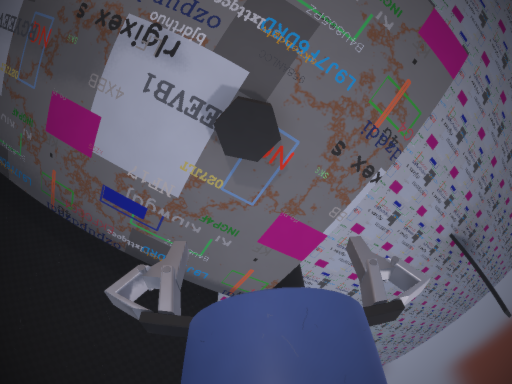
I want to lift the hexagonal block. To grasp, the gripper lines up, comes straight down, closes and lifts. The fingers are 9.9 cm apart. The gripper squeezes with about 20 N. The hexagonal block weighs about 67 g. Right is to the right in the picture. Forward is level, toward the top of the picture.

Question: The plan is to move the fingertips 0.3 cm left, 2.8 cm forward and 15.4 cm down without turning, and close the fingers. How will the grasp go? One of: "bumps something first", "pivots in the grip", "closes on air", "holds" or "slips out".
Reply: holds
